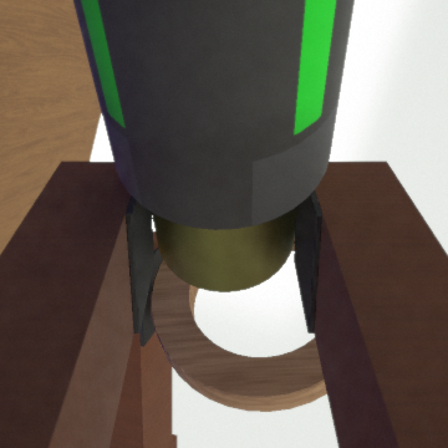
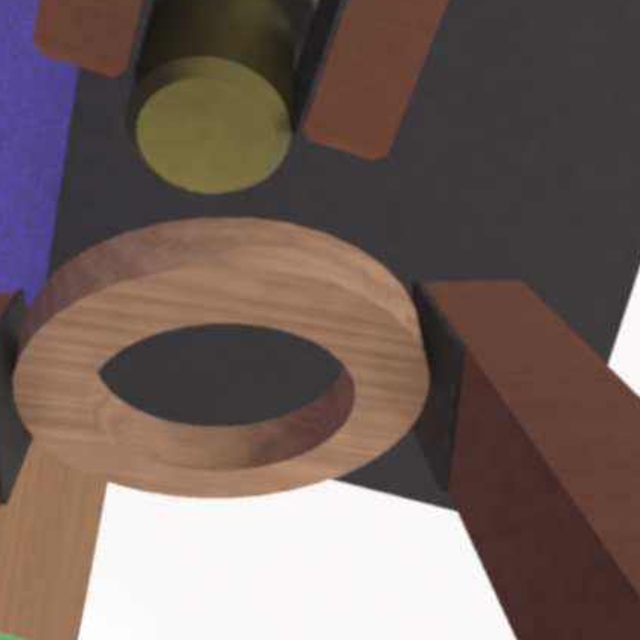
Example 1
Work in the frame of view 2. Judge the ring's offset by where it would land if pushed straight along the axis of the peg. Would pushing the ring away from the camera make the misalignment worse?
Yes
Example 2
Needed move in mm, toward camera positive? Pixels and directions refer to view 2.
9.2 mm
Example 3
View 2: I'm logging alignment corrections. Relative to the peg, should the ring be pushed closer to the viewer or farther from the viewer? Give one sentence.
It should be pushed closer to the viewer.
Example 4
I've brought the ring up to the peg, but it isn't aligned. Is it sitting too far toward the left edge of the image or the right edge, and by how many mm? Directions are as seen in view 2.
The right edge, 5.9 mm
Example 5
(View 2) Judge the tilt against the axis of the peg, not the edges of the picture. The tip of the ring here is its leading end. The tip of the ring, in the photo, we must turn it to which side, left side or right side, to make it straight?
right
